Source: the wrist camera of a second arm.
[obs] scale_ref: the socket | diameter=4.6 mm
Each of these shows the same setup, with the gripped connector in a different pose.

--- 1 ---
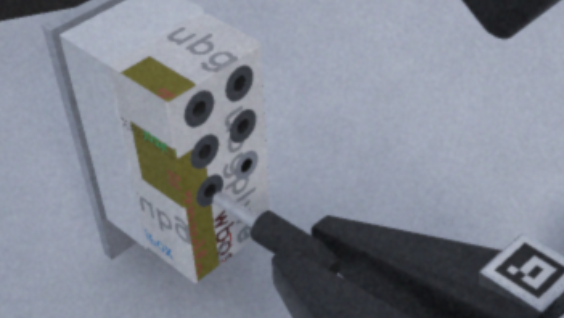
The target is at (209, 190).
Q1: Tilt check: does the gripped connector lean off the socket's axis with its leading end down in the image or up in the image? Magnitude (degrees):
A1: 1.7° down

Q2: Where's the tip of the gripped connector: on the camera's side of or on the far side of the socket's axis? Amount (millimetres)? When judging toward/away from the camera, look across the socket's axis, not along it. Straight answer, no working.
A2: 1.7 mm to the camera's side
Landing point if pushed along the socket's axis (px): (206, 190)
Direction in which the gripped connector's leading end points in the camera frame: [-0.74, -0.48, 0.47]

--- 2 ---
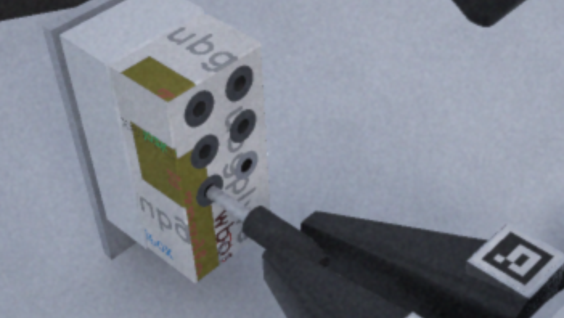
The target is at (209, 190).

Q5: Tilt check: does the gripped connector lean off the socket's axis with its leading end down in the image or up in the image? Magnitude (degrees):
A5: 0.0°

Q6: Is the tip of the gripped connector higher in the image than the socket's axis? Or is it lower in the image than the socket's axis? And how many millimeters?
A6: 0.0 mm

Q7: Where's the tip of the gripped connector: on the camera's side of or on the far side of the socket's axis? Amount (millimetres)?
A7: 0.0 mm
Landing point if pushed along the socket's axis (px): (209, 190)
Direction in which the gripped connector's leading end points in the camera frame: [-0.72, -0.50, 0.47]

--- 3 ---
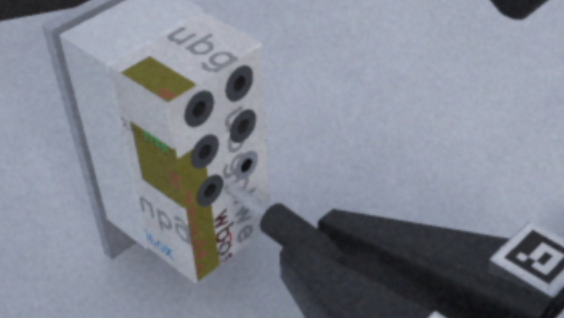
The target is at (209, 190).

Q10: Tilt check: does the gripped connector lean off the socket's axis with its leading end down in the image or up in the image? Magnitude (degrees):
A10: 2.0° up

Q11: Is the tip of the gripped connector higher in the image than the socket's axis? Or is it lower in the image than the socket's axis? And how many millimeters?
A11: 4.1 mm higher

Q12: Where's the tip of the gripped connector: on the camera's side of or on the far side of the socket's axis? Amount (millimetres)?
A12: 0.6 mm to the far side
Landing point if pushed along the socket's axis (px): (218, 179)
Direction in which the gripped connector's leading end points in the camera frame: [-0.69, -0.52, 0.51]

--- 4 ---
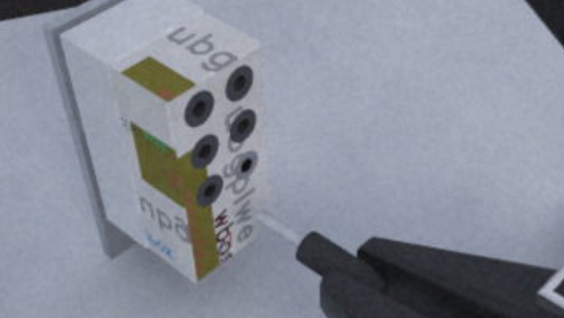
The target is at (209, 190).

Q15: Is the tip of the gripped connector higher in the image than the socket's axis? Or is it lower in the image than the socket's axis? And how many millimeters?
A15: 2.1 mm higher

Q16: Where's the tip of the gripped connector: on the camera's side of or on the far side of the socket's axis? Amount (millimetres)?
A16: 2.1 mm to the far side
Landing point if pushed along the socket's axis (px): (217, 186)
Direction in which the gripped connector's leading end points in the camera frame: [-0.74, -0.50, 0.45]

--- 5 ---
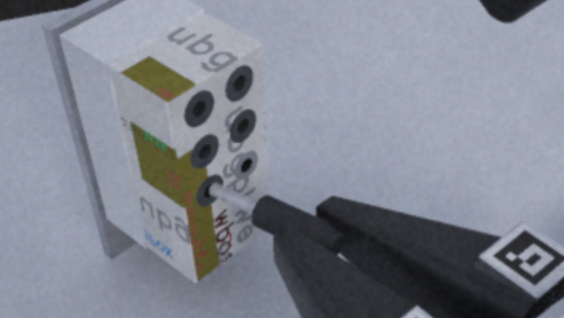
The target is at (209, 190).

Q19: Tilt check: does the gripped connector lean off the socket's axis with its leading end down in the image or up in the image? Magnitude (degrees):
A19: 7.9° down

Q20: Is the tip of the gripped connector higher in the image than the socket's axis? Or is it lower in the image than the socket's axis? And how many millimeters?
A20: 0.9 mm higher

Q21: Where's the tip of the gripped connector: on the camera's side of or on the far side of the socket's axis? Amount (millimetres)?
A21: 1.2 mm to the camera's side
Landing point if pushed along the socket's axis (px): (209, 186)
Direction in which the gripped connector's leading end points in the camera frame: [-0.80, -0.39, 0.45]

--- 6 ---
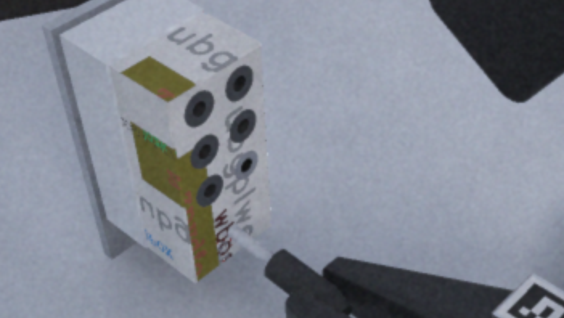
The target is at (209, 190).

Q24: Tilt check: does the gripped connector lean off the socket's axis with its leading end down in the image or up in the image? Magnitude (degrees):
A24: 1.8° up

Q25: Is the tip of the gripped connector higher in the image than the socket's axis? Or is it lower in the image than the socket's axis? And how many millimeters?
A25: 5.9 mm lower

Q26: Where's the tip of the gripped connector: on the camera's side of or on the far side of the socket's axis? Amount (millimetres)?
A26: 4.9 mm to the far side
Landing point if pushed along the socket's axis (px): (206, 212)
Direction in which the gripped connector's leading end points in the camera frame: [-0.72, -0.54, 0.44]
